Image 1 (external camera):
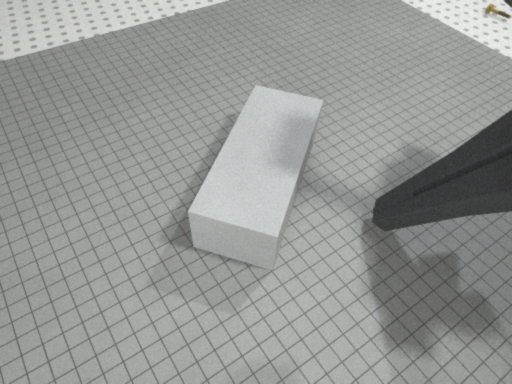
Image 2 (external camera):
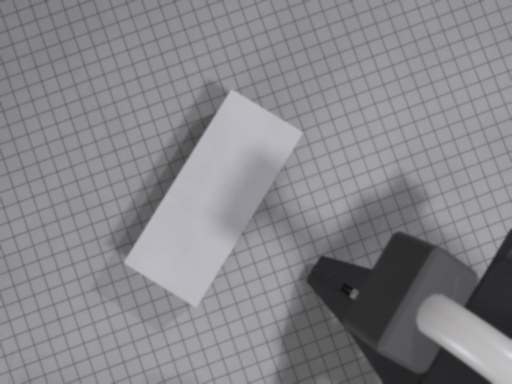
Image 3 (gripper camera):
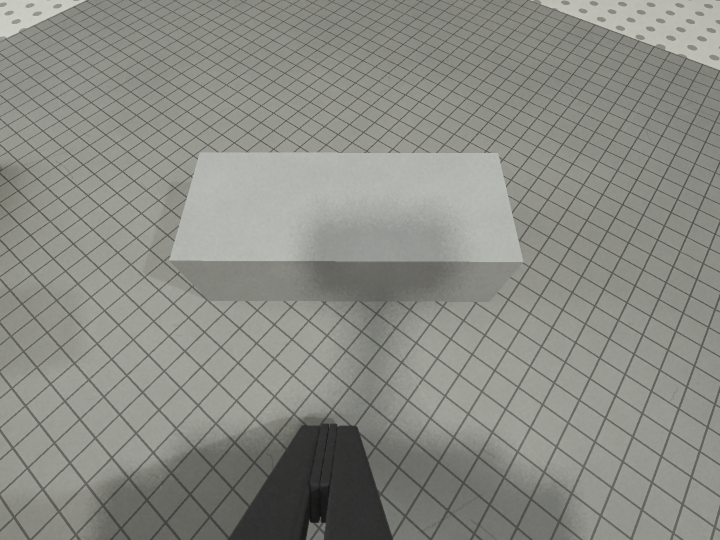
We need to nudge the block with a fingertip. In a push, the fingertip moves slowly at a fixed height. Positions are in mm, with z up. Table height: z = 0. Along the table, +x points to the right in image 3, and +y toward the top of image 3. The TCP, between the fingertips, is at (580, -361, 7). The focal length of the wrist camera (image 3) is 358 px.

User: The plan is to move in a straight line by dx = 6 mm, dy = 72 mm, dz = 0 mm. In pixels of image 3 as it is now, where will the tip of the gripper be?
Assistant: (349, 248)

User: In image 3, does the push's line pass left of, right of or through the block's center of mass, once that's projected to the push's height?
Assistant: Through it

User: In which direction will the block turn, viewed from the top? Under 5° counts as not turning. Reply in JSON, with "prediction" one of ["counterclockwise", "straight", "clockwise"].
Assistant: {"prediction": "straight"}

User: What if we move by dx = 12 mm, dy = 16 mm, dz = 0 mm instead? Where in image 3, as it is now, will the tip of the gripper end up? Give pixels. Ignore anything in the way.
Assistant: (366, 386)

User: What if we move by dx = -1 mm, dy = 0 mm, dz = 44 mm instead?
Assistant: (311, 430)

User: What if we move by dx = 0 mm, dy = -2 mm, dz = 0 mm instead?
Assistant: (329, 447)
